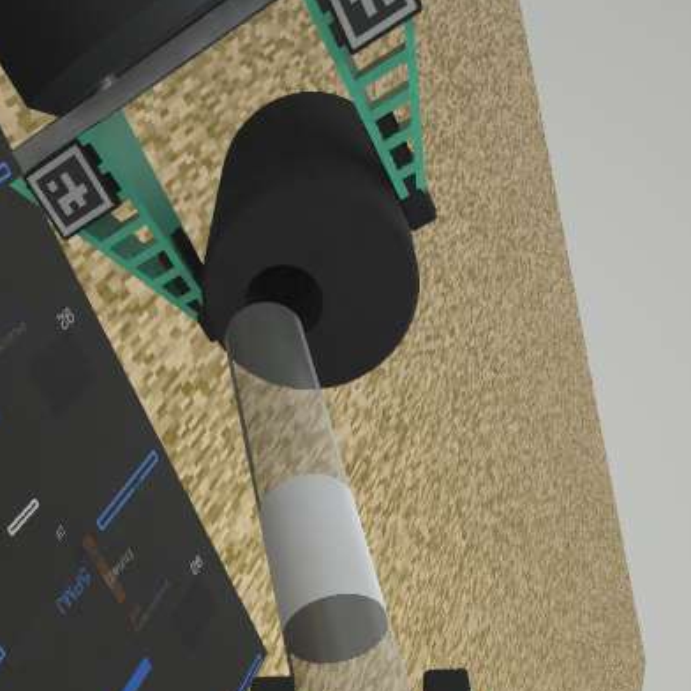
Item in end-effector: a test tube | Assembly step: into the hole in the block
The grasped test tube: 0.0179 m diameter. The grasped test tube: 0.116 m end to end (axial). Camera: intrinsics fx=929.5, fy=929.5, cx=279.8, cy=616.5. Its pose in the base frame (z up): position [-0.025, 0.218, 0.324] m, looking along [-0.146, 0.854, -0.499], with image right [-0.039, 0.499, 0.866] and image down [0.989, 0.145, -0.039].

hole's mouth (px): (283, 303)
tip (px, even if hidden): (263, 335)
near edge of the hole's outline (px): (286, 264)
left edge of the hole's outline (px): (244, 300)
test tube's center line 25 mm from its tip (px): (279, 402)
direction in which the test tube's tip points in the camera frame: [-0.15, -0.75, 0.64]

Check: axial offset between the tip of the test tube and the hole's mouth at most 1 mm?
no
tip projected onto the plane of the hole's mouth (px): (266, 293)

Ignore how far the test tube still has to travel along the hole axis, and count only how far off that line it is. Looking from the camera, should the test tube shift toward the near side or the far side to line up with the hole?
Far side

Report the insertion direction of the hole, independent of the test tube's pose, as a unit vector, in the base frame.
[-0.79, 0.52, -0.31]

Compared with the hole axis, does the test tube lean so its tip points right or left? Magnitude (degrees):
left, 10°

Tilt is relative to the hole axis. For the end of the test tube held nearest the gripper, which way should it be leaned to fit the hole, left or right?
left

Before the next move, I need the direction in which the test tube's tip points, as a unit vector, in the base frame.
[-0.83, 0.36, -0.42]

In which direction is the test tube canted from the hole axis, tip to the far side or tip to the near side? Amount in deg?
near side, 5°

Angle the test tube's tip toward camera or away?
away

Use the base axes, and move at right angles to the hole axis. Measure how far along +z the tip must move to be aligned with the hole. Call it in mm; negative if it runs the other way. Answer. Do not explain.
2.7
